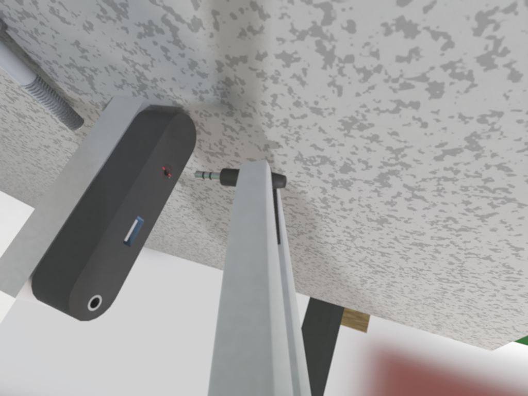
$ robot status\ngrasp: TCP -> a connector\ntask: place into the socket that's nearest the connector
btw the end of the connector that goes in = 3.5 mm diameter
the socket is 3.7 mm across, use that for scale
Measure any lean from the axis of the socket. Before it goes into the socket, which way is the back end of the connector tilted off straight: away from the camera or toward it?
The back end is tilted 2° away from the camera.
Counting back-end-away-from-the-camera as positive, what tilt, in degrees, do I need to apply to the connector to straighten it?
-2 degrees
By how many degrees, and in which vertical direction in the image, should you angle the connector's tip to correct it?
5° up
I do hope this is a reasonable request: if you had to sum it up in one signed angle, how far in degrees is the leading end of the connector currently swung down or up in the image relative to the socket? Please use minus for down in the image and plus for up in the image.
-5°
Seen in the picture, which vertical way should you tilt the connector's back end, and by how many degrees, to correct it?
Down, 5°
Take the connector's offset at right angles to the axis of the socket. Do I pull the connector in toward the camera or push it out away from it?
Pull it in toward the camera, 3.0 mm.
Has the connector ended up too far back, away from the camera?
Yes
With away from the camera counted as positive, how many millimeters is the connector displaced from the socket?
3.0 mm
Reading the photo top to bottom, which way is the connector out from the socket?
Toward the top
